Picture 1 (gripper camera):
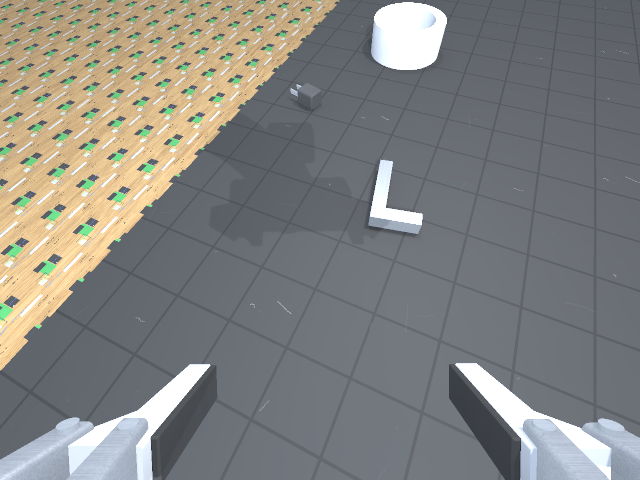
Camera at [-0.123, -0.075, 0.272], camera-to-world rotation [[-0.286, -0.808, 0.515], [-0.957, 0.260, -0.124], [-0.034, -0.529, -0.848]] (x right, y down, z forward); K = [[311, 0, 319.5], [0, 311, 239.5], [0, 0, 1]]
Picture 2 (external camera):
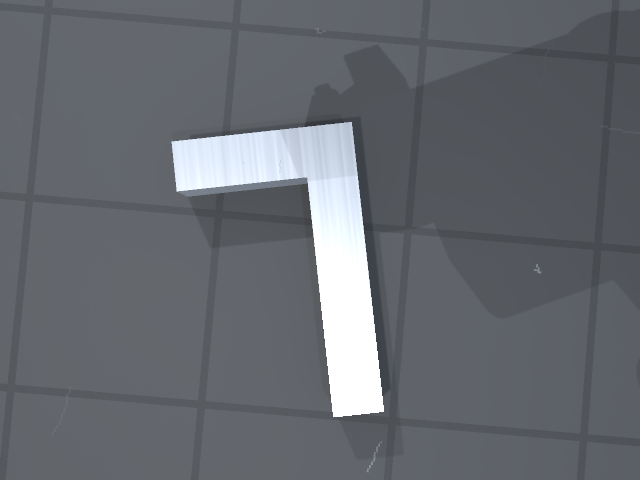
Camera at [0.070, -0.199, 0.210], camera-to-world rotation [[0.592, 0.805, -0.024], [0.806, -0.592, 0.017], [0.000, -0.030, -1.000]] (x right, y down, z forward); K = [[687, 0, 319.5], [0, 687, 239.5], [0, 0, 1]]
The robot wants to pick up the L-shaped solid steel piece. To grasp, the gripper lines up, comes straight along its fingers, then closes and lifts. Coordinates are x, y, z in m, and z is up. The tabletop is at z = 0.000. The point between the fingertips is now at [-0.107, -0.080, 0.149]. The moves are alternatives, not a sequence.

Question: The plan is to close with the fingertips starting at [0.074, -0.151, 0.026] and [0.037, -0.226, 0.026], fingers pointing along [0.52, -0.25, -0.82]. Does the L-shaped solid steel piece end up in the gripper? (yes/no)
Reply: no

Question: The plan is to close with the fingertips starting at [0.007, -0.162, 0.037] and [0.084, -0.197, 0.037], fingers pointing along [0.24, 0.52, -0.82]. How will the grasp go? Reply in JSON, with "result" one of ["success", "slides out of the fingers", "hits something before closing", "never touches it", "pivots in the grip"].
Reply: {"result": "never touches it"}

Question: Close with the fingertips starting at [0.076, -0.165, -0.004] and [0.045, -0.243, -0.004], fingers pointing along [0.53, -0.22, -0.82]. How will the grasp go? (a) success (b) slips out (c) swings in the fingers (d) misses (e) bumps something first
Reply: e

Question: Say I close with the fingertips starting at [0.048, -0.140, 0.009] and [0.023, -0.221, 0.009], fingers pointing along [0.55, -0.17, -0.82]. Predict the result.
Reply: It slips out as the fingers close.

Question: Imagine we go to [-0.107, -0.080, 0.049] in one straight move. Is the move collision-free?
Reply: Yes.

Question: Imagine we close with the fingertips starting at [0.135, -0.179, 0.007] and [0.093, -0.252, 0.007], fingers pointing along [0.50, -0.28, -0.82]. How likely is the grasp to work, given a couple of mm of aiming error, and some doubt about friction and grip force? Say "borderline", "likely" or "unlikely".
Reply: likely
